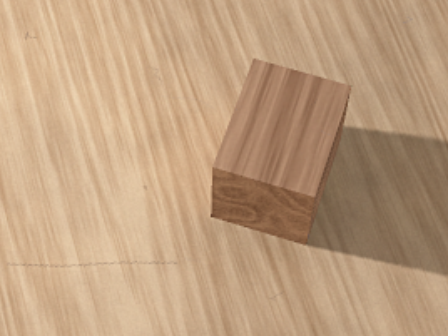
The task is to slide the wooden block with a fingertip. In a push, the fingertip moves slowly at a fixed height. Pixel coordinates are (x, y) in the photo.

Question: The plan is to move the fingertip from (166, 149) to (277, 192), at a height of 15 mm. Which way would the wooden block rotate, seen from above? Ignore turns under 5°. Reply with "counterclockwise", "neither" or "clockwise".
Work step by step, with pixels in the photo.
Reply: In the photo, it goes mostly right.
The center of mass is at (279, 152). Projected to the push's height, it's at (279, 160).
The push's line passes below the center of mass.
Pushing right, below the center of mass, turns it counterclockwise.
Answer: counterclockwise
